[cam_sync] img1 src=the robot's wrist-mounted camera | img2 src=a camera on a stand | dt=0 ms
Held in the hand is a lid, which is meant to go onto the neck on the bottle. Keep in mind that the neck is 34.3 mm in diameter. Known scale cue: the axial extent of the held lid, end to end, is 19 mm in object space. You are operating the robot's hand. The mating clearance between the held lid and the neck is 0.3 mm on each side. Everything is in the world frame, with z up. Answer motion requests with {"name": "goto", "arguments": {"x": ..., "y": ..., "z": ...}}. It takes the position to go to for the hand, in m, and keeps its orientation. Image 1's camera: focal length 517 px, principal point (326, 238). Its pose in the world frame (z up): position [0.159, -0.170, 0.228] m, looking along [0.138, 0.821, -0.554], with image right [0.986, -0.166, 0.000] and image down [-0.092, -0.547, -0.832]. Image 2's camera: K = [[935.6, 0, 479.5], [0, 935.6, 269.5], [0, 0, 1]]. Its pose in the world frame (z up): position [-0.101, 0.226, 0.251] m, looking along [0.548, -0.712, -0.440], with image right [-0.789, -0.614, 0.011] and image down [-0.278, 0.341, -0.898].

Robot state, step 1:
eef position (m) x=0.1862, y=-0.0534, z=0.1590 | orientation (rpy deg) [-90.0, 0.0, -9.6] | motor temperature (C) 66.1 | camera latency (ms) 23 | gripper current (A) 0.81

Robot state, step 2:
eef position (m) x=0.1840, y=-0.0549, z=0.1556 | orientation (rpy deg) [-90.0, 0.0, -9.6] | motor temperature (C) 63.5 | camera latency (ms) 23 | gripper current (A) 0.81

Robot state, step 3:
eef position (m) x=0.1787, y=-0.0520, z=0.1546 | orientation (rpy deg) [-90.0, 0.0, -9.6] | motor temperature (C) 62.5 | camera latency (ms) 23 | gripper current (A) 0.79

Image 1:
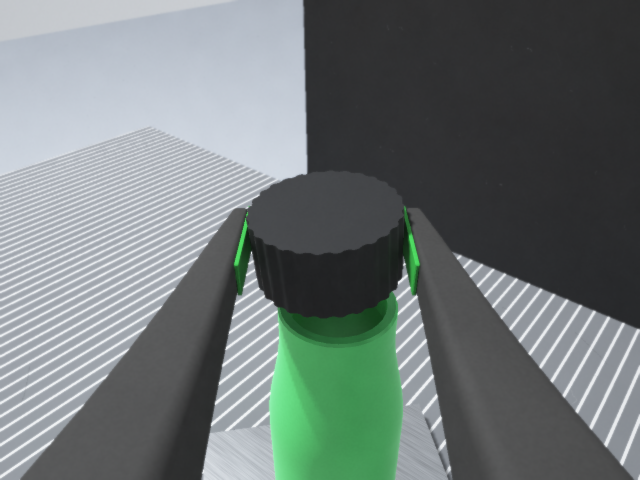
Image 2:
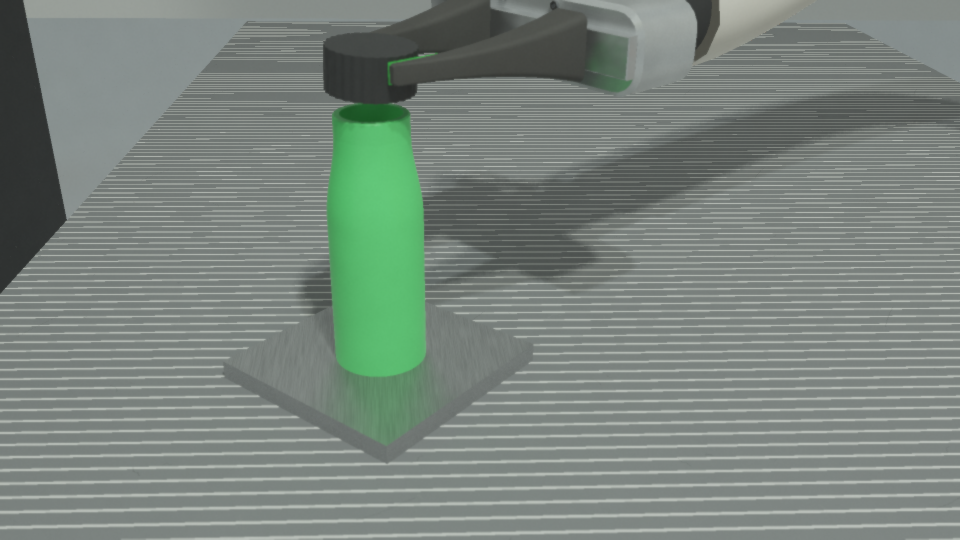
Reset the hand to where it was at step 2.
{"name": "goto", "arguments": {"x": 0.1840, "y": -0.0549, "z": 0.1556}}
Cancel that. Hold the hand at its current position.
{"name": "goto", "arguments": {"x": 0.1787, "y": -0.0520, "z": 0.1546}}
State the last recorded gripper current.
0.79 A
